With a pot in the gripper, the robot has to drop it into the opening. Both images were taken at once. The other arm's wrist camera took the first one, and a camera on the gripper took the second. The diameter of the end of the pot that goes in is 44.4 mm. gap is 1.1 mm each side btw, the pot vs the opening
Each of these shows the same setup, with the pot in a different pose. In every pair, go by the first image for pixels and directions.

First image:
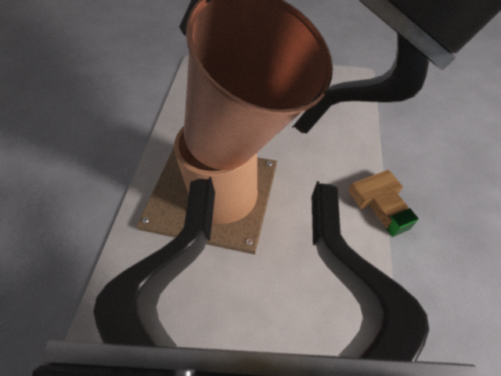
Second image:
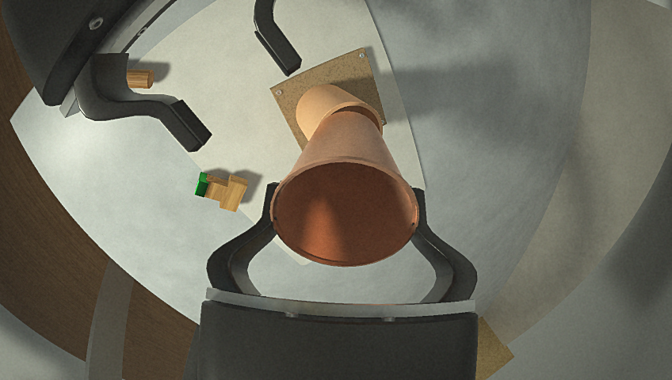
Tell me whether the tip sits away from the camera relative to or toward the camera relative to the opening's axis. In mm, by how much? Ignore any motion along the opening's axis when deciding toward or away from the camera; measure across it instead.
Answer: Toward, 4.5 mm

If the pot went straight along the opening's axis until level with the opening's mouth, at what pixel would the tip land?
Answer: [222, 145]

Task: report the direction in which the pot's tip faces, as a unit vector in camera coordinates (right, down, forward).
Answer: [-0.32, 0.36, 0.88]

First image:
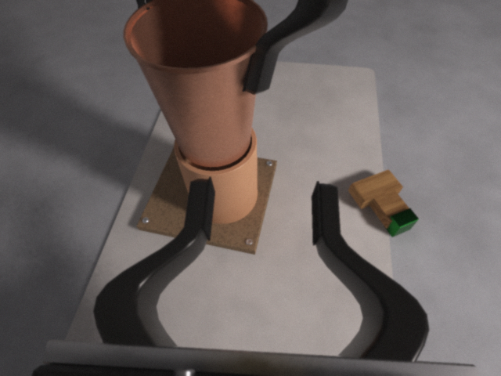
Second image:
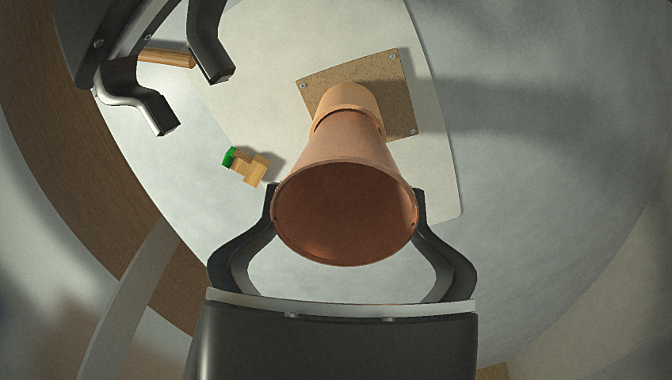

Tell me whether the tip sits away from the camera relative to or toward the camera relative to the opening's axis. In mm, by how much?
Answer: 0.0 mm

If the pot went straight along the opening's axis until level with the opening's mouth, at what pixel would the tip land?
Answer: [215, 141]

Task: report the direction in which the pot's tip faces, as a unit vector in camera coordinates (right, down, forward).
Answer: [0.02, 0.55, 0.83]

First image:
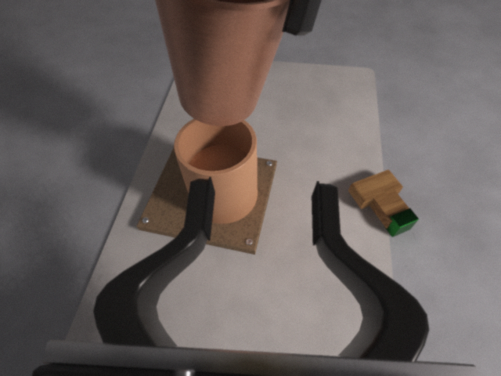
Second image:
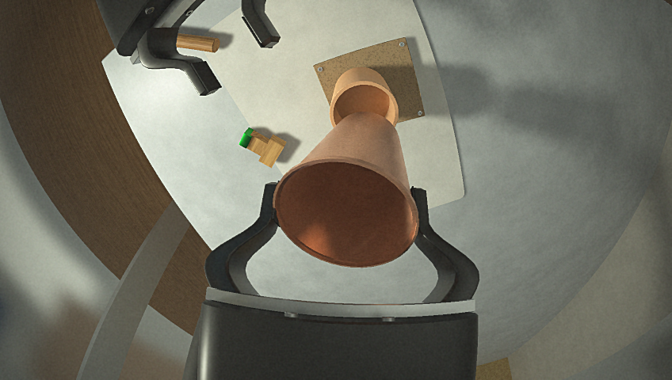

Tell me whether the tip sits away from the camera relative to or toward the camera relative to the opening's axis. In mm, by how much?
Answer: Away, 6.7 mm

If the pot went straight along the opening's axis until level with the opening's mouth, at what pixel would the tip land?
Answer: [223, 132]

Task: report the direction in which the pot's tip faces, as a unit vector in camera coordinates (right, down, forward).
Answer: [-0.13, 0.47, 0.87]

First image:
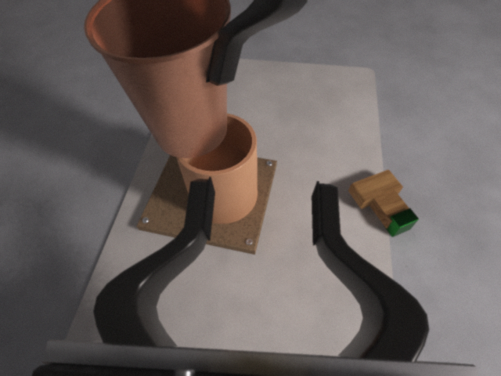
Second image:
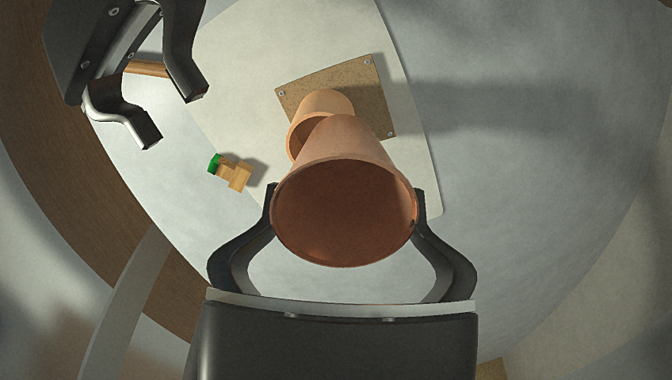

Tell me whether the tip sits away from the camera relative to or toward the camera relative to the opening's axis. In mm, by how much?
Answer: Away, 7.0 mm

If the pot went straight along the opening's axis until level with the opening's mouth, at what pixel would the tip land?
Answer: [193, 137]

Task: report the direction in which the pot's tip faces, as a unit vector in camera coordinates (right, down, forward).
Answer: [0.04, 0.53, 0.85]
